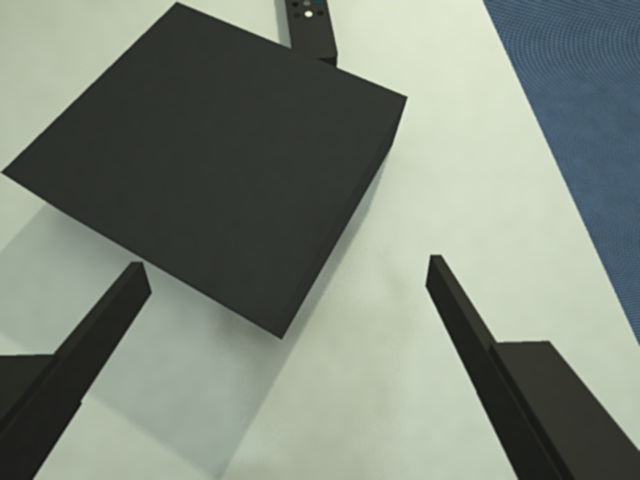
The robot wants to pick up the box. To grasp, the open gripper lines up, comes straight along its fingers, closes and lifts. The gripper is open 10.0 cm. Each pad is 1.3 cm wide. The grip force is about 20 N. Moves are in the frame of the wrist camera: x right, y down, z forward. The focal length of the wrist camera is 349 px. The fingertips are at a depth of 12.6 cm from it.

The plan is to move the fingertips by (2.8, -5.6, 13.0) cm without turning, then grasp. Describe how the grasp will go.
A finger hits the box on the way in.
